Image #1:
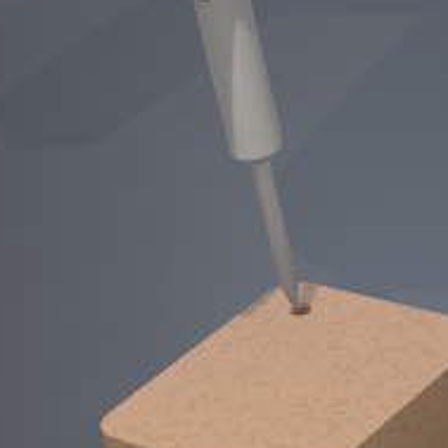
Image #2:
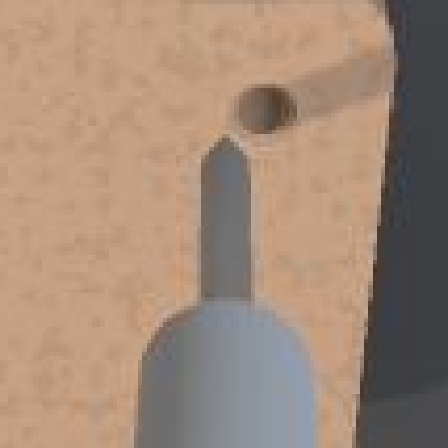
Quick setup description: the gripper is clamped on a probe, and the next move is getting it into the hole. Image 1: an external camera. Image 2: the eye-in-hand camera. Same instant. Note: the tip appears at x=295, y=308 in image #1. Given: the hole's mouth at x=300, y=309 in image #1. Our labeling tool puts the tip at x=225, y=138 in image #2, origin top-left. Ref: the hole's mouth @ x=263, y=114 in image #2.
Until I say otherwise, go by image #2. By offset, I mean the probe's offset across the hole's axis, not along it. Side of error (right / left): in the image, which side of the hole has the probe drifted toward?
Left
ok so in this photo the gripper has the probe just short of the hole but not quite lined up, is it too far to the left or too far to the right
too far to the left
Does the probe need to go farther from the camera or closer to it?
Closer to the camera, by 0.9 mm.
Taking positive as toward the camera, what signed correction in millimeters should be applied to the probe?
+0.9 mm
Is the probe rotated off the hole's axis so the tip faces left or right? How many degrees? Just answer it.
Right, 0.8 deg
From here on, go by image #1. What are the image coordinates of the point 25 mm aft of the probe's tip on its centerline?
x=267, y=192
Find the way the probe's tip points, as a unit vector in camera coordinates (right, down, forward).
[0.17, 0.81, 0.56]
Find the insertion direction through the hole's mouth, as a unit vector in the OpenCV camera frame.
[0.15, 0.82, 0.56]
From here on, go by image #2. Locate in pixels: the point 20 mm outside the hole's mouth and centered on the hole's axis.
x=272, y=241
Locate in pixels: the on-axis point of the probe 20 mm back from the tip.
x=225, y=264
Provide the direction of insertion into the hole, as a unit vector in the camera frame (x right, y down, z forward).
[0.00, -0.38, 0.93]
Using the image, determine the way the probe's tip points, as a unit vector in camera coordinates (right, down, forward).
[0.01, -0.36, 0.93]
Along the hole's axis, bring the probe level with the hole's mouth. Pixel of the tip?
x=225, y=128
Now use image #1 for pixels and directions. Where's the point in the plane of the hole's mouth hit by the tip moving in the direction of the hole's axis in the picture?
x=297, y=317
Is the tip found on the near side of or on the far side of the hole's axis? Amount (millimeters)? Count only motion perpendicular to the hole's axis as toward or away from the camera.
Near side, 2.7 mm
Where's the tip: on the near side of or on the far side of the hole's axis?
Near side
